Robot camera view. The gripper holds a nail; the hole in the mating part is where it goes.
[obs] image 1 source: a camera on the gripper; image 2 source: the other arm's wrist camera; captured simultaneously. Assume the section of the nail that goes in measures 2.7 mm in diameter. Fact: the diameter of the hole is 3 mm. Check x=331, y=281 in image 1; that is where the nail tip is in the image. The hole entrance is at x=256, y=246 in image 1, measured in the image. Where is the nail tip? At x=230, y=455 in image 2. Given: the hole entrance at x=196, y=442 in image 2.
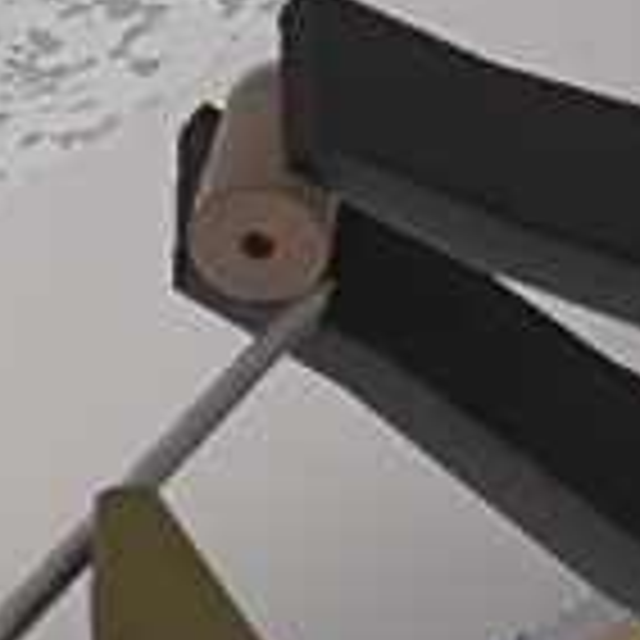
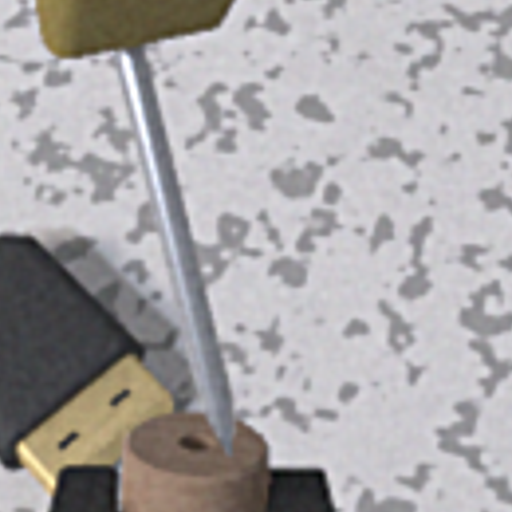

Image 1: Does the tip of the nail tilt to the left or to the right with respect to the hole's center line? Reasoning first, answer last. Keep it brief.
Tip at x=331, y=281
30 mm back along its center line: x=125, y=500
If it were straight, that would be at x=289, y=532
The difference has a component of 167.9 px to the left
At about 14.12 px/mm, that's 167.9 / 14.12 = 11.9 mm
Its back end leans asin(11.9 / 30) = 23° that way, so its tip points to the right
=> Right
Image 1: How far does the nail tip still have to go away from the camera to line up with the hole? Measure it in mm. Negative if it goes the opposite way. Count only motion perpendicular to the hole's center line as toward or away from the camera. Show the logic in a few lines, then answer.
Image 1: tip at x=331, y=281, hole at x=256, y=246
Image 2: tip at x=230, y=455, hole at x=196, y=442
Let g be the gap along the axis, d the offset away from image 1's camera, and s the offset to the right in image 1
s ≈ 6.7 mm
In image 1 it looks 1.4 mm out along the axis: 0.58 g + 0.81 d - 0.03 s = 1.4
In image 2 it looks -0.9 mm out along the axis: 0.9 g - 0.21 d - 0.39 s = -0.9
Solving: g = 2.0 mm, d = 0.5 mm
=> -0.5
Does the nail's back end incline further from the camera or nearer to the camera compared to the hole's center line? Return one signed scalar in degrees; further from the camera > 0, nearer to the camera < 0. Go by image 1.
7
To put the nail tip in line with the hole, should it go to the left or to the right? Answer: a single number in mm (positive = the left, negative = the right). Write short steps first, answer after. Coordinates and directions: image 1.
Tip at x=331, y=281, hole at x=256, y=246
Gap along the axis ≈ 2.1 mm
Pushed straight in, it lands at x=333, y=266
Its miss has a component of 79.7 px to the right
Scale that way ≈ 11.88 px/mm
Offset = 79.7 / 11.88 = 6.7 mm
=> 6.7
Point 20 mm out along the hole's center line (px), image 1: x=221, y=395
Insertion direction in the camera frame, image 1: [0.25, -0.57, 0.79]
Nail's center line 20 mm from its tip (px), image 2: x=167, y=202
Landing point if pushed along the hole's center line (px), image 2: x=229, y=480
